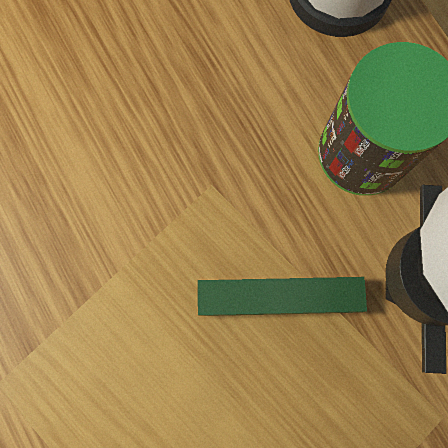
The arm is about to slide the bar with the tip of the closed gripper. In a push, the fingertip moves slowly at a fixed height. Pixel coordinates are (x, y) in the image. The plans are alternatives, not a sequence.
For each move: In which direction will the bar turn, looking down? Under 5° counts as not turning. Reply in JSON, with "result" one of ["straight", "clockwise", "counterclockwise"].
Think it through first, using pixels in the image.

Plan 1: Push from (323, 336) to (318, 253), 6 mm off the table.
Center of mass: (280, 296)
Looking along the push, its line passes 31 mm right of the center of mass.
Pushing on the right turns it counterclockwise.
Answer: {"result": "counterclockwise"}

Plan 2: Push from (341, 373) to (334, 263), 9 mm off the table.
Center of mass: (280, 296)
Looking along the push, its line passes 43 mm right of the center of mass.
Pushing on the right turns it counterclockwise.
Answer: {"result": "counterclockwise"}
